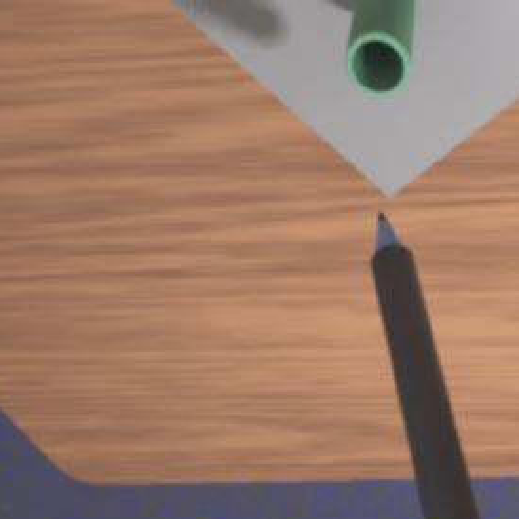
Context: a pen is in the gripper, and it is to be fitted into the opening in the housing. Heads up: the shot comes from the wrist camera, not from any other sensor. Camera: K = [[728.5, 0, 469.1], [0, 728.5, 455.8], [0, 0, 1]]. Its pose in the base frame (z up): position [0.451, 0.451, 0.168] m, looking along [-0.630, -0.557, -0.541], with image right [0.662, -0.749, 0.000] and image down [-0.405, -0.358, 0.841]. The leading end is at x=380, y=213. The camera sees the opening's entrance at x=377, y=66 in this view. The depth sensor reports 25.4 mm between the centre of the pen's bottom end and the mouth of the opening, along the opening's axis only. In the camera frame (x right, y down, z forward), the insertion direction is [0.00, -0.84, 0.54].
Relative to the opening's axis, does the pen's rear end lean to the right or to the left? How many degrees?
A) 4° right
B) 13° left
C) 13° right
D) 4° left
C
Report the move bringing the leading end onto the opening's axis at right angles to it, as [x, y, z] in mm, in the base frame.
[14.9, 13.6, 0.0]
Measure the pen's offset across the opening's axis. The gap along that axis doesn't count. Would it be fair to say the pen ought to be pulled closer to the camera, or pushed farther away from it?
pulled
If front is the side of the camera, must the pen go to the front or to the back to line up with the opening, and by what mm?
To the front, 20 mm.
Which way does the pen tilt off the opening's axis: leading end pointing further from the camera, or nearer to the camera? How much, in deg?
0°
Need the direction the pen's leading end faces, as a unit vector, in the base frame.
[-0.11, 0.20, -0.97]
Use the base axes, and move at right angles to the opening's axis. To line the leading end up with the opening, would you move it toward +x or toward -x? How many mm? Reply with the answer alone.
+x, 15 mm
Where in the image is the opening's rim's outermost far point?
x=375, y=91
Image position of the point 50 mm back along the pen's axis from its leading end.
x=421, y=386
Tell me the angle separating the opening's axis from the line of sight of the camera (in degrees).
30°
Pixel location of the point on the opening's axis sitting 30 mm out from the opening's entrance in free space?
x=367, y=147
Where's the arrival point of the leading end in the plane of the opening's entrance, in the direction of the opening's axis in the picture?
x=387, y=146
